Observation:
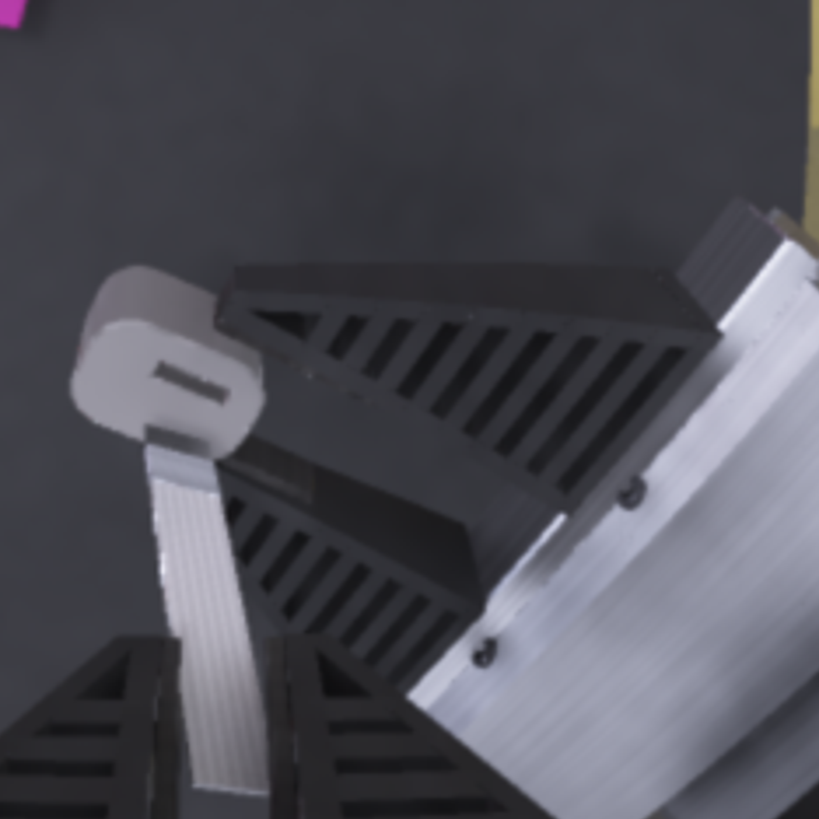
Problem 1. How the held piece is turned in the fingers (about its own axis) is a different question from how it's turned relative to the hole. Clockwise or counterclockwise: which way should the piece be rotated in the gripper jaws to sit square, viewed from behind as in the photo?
Counterclockwise
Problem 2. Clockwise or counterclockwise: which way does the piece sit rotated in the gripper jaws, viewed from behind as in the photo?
Clockwise
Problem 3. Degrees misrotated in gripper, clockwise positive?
+26°
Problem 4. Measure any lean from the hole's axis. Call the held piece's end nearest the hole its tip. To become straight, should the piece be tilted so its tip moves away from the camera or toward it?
It should be tilted so its tip moves away from the camera.
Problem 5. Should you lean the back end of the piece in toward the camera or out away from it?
toward
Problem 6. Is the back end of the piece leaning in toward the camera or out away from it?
away
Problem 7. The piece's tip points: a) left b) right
a
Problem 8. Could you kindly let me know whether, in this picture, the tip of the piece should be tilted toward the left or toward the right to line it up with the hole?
The tip should be tilted toward the right.
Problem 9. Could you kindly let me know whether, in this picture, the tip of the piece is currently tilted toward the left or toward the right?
The tip is tilted toward the left.
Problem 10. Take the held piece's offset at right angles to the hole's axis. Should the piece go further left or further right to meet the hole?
right
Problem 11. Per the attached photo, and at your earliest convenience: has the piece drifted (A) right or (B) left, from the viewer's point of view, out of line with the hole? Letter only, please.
B
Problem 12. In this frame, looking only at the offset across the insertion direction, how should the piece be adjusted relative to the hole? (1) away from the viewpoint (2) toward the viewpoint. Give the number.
2
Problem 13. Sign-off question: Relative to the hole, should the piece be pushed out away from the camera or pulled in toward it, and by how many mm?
In toward the camera, 4.5 mm
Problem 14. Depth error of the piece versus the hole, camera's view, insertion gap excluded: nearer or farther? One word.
farther
